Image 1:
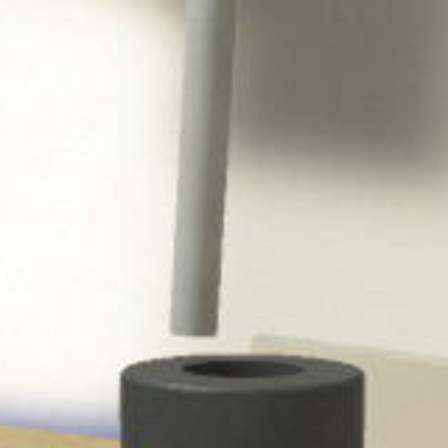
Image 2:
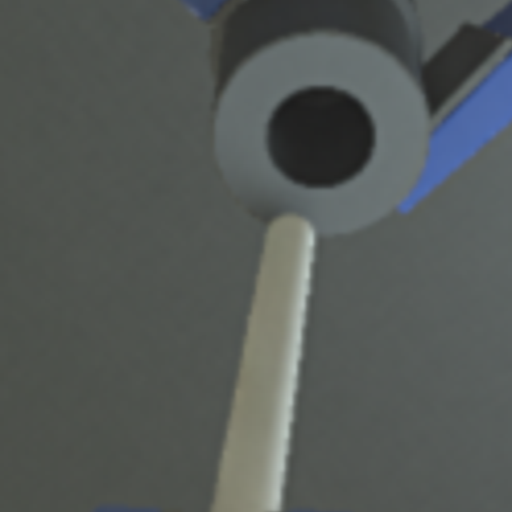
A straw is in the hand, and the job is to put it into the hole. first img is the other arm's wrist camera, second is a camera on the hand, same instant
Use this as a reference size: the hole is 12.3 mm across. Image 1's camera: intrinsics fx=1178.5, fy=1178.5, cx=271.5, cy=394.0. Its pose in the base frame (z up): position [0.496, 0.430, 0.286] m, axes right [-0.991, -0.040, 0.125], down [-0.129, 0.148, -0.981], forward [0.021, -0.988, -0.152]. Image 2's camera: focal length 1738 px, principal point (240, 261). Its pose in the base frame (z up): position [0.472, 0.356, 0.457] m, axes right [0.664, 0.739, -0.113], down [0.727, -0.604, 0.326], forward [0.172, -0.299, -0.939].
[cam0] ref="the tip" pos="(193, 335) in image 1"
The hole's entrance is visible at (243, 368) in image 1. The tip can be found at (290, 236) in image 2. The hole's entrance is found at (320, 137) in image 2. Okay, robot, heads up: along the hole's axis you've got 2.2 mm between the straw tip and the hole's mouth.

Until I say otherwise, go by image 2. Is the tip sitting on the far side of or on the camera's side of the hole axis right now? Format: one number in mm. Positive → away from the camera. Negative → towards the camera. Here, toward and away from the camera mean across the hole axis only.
11
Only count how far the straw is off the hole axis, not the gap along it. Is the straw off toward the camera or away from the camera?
away from the camera
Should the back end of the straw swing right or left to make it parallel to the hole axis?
Right
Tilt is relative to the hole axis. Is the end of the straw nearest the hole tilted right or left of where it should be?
right
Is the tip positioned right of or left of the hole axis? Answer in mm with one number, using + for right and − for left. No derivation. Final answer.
-4
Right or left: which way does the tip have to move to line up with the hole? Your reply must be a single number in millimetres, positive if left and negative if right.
-4
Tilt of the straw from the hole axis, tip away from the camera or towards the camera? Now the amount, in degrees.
Away, 1°
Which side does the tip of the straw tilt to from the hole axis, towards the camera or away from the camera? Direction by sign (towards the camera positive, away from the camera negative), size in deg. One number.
-1
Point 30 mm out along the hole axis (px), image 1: (245, 58)
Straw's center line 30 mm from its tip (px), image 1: (209, 49)
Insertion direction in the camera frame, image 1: [-0.01, 0.99, 0.16]
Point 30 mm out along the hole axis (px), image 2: (325, 241)
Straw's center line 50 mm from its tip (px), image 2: (255, 447)
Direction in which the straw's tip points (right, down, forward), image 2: [0.09, -0.38, 0.92]
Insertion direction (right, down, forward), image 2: [0.03, -0.40, 0.92]
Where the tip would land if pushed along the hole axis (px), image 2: (290, 229)
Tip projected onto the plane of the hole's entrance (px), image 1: (193, 355)
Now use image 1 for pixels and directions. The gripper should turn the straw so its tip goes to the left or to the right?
So the tip goes to the right.
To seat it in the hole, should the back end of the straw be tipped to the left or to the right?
left
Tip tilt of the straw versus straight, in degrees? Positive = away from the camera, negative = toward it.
-2°
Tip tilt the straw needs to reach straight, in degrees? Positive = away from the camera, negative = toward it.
+2°
